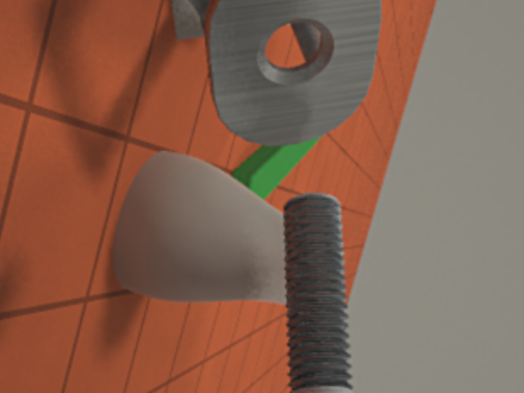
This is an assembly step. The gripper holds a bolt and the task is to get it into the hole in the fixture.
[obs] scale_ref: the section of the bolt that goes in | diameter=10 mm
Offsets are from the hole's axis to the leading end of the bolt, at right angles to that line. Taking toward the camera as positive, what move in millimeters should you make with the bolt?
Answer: 12.1 mm
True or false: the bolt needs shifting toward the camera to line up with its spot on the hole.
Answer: True
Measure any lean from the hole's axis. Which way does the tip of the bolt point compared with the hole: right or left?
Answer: Right
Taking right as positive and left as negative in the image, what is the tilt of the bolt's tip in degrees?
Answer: 15°
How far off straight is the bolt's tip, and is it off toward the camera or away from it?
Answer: 8°, toward the camera
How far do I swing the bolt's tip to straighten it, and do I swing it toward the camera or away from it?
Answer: 8°, away from the camera
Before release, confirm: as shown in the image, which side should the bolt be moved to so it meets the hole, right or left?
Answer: Right
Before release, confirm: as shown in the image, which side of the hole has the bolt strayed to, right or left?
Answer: Left
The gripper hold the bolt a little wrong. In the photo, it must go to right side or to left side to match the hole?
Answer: Right side
